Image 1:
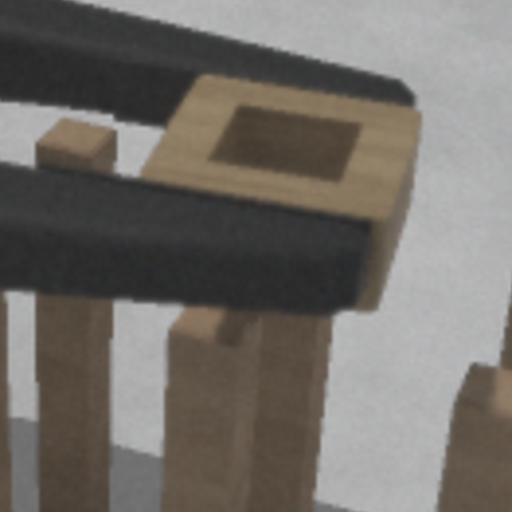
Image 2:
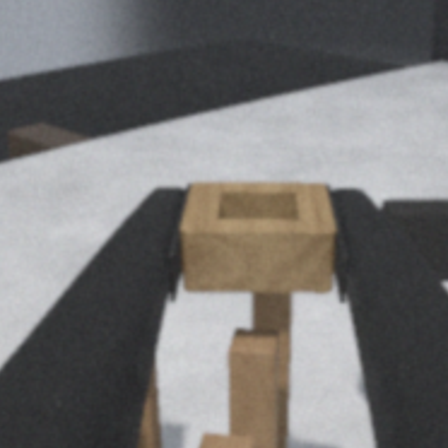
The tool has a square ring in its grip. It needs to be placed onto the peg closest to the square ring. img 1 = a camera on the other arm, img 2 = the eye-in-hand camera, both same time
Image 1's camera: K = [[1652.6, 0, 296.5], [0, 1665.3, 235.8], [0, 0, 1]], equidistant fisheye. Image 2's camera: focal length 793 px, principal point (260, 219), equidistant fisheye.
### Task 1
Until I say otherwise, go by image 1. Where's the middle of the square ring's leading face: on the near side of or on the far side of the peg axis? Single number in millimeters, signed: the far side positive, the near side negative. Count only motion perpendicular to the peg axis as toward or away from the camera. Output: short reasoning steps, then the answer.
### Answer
Image 1: leading end at (279, 234), peg at (216, 316)
Image 2: leading end at (258, 262), peg at (254, 338)
Let g be the gap along the axis, d the offset away from image 1's camera, and s the offset to the right in image 1
s ≈ 5.4 mm
In image 1 it looks 7.8 mm out along the axis: 0.83 g + 0.55 d - 0.01 s = 7.8
In image 2 it looks 0.5 mm across the axis (right is positive): -0.98 d - 0.19 s = 0.5
Solving: g = 10.5 mm, d = -1.6 mm
Answer: -1.6
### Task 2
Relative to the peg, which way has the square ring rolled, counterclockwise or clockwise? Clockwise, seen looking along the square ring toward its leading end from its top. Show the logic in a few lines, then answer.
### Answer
Across its leading end, its midline runs from (165, 214) to (396, 254)
Matched to the peg, that would run from (170, 207) to (392, 261)
So it's rolled about 7° counterclockwise
Answer: Counterclockwise
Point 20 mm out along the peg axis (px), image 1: (227, 127)
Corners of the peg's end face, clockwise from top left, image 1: (197, 292), (257, 307), (235, 341), (173, 325)
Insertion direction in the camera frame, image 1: [-0.08, 0.86, 0.51]
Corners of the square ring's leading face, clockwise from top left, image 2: (193, 234), (322, 235), (333, 294), (182, 293)
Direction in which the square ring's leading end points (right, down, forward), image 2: [-0.01, 0.93, 0.37]
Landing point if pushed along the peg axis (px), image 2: (257, 321)
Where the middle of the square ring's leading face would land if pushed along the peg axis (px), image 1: (271, 329)
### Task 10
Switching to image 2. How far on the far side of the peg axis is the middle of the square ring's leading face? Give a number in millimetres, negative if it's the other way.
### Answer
5.5
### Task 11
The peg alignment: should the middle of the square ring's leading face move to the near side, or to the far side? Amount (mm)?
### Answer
5.5 mm to the near side
